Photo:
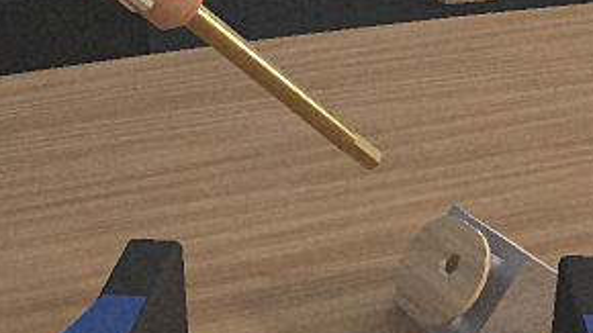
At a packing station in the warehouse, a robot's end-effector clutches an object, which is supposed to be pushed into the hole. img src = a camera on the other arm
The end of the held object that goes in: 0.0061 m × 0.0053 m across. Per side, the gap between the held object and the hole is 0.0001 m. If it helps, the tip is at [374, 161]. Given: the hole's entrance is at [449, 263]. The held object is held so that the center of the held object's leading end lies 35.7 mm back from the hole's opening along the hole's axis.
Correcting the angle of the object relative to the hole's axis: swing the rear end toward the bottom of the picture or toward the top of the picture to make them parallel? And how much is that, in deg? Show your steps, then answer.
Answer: Tip at [374, 161]
50 mm back along its center line: [232, 46]
If it were straight, that would be at [220, 66]
The difference has a component of 23.7 px toward the top of the picture
At about 4.37 px/mm, that's 23.7 / 4.37 = 5.4 mm
Its rear end leans asin(5.4 / 50) = 6° that way, so its tip points toward the bottom of the picture
Answer: 6 deg down

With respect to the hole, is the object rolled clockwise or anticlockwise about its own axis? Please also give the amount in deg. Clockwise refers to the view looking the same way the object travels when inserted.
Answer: Unclear from this view: somewhere between 13 deg clockwise and 20 deg anticlockwise. I'd look again from closer, or from another side.

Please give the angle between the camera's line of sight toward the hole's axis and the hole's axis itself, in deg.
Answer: 50

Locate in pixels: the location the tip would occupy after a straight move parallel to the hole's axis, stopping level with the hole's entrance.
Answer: [467, 219]

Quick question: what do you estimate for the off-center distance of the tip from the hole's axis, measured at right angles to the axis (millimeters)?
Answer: 13.0
